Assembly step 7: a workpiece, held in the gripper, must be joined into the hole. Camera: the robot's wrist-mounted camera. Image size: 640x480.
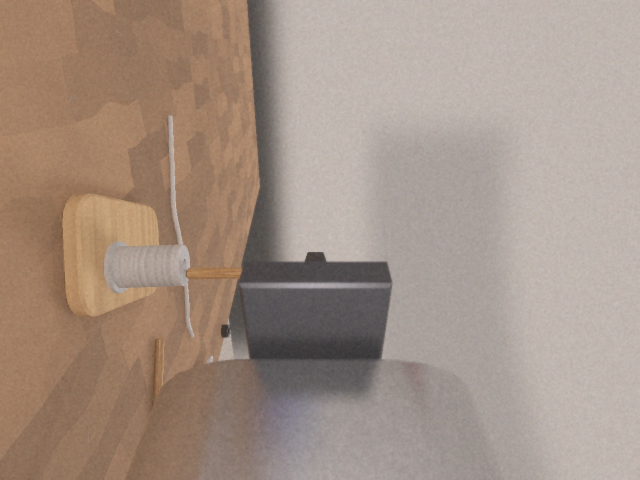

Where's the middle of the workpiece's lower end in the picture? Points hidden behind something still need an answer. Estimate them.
(186, 273)

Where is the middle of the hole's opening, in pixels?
(184, 265)

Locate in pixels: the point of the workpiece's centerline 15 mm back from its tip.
(223, 273)

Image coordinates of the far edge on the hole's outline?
(186, 265)

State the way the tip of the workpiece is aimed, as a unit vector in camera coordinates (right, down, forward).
[-1.00, 0.01, -0.02]

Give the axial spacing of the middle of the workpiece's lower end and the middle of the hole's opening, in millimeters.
0.2
